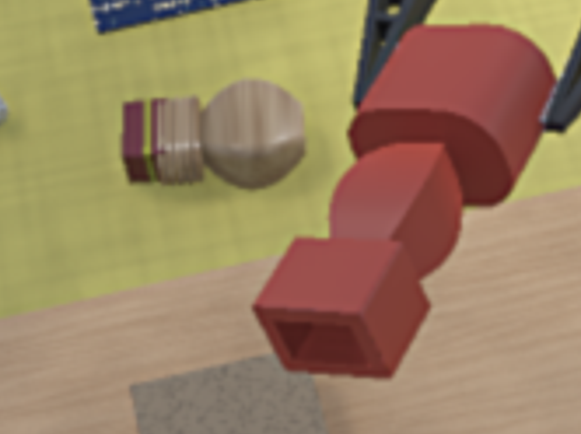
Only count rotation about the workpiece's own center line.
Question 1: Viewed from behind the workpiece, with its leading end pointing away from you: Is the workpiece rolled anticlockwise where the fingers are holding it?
no
